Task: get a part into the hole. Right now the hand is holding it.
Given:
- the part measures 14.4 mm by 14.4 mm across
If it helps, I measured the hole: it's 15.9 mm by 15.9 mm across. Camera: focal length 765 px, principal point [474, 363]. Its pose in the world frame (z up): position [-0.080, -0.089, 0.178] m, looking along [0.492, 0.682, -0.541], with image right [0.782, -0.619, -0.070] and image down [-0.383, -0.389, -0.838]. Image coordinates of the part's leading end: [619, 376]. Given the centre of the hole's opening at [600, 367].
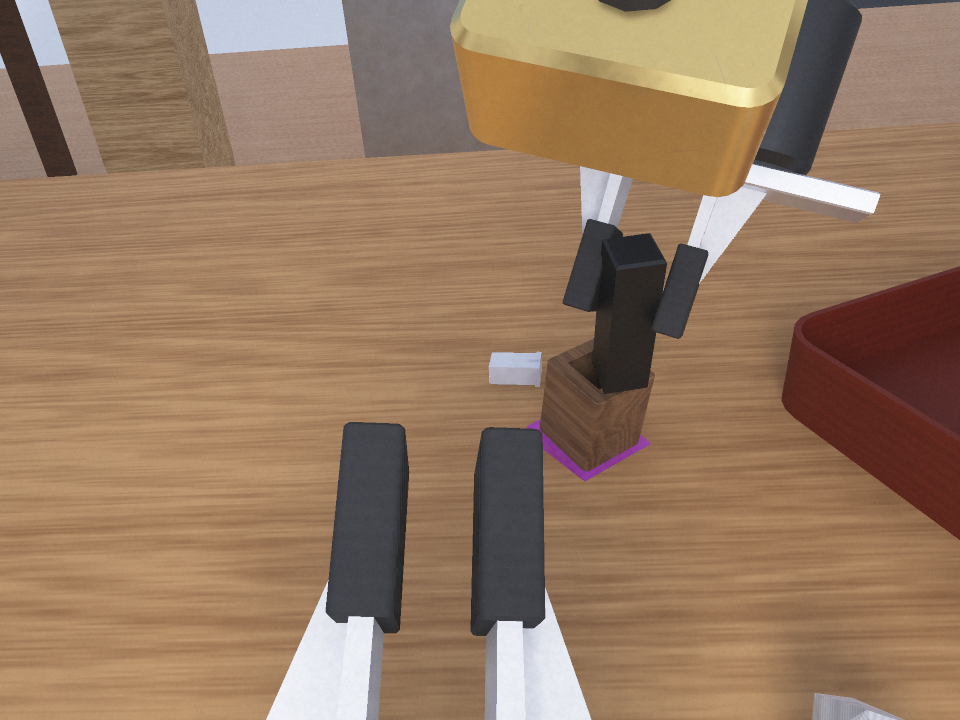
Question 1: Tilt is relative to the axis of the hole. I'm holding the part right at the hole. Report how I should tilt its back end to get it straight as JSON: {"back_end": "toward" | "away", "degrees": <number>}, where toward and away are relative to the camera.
{"back_end": "away", "degrees": 5}

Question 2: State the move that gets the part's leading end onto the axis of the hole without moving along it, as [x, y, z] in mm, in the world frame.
[1.1, 8.7, 1.5]

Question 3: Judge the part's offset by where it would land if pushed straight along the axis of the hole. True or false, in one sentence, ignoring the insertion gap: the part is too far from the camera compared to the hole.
False, it is not too far from the camera.

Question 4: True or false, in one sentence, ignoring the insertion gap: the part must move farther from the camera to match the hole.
True, it must move farther from the camera.

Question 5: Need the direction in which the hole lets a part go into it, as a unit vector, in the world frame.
[0.01, 0.17, -0.99]

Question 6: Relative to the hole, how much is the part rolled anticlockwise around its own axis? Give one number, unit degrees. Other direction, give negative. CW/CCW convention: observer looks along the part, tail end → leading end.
-26

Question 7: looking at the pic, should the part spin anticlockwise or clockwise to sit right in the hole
anticlockwise

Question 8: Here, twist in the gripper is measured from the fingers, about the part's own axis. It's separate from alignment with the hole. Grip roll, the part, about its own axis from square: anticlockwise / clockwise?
Anticlockwise

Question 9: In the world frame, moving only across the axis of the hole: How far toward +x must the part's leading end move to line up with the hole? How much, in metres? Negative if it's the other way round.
+0.0011

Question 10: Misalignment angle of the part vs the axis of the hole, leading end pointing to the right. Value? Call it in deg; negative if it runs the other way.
+3

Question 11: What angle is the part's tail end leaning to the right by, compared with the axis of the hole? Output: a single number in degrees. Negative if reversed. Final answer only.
-3

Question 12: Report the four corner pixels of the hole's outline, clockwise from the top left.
[567, 362], [602, 346], [634, 371], [599, 389]

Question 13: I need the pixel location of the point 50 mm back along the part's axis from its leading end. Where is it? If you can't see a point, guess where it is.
[633, 253]

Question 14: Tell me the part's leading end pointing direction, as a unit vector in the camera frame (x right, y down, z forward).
[0.05, 0.71, 0.70]

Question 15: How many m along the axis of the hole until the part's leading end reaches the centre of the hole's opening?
0.0027 m

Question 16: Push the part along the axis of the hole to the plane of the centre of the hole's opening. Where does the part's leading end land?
[617, 382]
